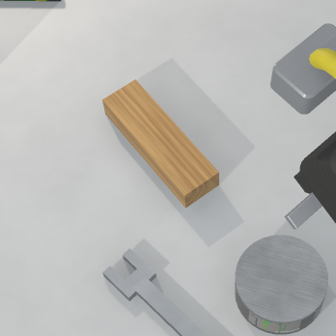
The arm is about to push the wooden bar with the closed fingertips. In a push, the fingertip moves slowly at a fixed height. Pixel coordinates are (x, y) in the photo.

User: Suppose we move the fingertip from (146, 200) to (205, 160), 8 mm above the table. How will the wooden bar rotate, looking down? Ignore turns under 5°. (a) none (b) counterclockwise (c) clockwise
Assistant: b
